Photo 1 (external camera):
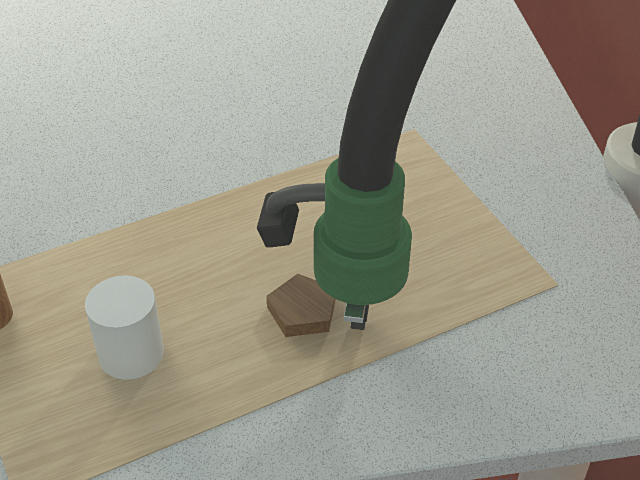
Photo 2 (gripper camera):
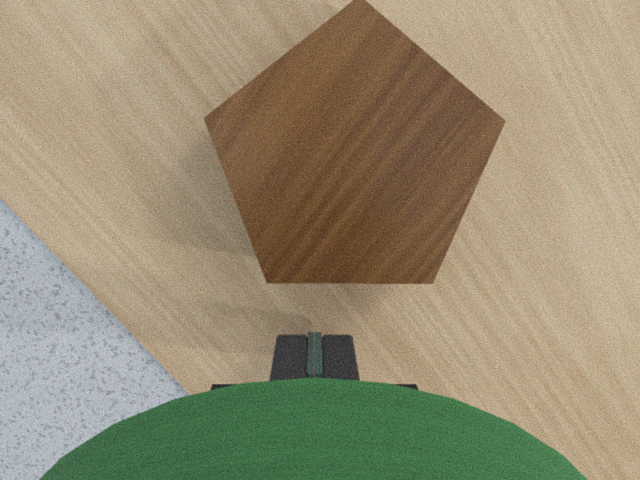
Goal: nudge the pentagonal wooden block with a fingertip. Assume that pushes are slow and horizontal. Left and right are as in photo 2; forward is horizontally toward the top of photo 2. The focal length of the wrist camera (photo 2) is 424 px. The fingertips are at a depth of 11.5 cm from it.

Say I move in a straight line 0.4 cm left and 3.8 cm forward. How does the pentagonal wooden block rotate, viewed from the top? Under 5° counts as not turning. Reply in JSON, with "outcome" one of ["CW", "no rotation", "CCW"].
{"outcome": "CW"}

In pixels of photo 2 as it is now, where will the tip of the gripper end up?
(297, 213)

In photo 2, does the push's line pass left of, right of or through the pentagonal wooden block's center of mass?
Left of it
